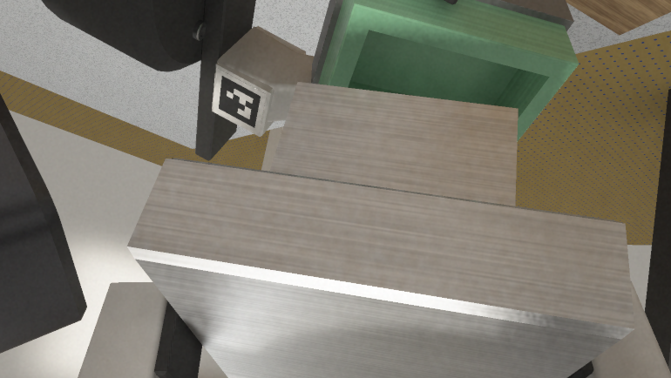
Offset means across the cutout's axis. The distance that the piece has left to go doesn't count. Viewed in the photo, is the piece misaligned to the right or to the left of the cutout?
Left
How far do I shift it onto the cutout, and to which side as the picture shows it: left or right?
9 mm to the right
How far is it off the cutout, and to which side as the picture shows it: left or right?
9 mm to the left
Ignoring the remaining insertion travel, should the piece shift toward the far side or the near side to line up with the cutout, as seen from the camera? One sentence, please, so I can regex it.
It should shift toward the far side.
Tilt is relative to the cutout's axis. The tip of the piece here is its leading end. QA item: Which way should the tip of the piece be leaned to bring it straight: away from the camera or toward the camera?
The tip should be leaned 2° away from the camera.
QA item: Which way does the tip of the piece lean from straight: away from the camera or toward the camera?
The tip leans 2° toward the camera.
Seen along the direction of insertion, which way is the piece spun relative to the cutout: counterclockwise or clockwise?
It's spun counterclockwise.
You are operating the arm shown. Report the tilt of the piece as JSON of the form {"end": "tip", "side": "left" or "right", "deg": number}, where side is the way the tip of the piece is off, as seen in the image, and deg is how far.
{"end": "tip", "side": "right", "deg": 11}
